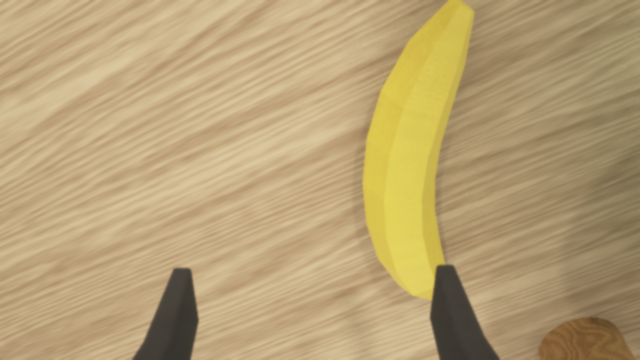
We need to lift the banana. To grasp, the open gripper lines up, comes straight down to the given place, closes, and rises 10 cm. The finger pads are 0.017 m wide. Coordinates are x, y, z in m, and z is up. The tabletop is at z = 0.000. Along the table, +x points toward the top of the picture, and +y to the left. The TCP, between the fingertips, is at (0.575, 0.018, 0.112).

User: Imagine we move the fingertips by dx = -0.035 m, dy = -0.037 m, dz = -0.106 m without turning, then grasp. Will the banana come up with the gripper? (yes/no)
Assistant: yes
